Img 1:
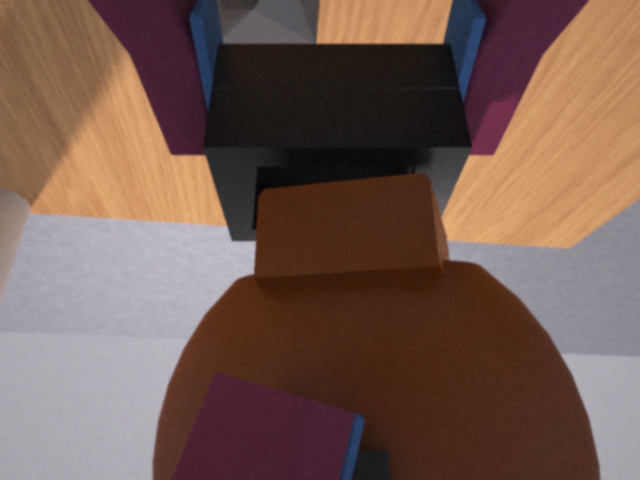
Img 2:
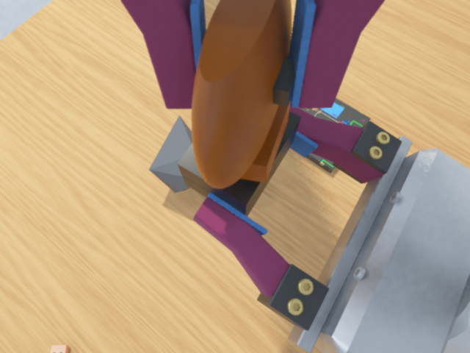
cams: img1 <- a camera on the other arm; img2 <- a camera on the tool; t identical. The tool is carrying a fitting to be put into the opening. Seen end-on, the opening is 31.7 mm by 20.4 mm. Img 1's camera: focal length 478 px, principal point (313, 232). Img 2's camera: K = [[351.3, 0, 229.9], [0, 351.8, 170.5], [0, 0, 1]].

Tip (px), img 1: (350, 210)
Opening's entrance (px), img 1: (334, 201)
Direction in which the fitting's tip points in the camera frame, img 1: [0.01, -0.91, 0.42]
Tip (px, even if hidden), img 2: (250, 145)
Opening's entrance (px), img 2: (240, 139)
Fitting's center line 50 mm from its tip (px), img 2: (244, 40)
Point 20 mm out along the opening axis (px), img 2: (241, 112)
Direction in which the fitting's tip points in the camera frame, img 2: [0.08, 0.41, 0.91]
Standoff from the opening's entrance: 5.4 mm
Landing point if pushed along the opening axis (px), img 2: (250, 151)
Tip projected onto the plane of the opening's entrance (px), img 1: (349, 183)

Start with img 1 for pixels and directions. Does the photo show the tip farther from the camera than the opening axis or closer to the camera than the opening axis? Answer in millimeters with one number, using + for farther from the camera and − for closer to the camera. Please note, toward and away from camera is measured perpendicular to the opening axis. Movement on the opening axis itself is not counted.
-5.3

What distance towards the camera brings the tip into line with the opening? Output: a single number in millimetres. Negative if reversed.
-5.3

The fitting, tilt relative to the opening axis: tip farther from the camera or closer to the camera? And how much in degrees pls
Closer, 5°

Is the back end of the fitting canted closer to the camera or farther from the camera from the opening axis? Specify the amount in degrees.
Farther, 5°

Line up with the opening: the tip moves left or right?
Left

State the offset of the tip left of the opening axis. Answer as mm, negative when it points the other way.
-2.7

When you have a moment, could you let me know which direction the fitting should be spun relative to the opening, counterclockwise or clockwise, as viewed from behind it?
Clockwise

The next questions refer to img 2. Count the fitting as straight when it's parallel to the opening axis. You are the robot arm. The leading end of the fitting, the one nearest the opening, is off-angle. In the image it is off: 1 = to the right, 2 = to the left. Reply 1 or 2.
1

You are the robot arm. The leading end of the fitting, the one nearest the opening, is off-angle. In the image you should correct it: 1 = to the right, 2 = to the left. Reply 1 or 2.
2
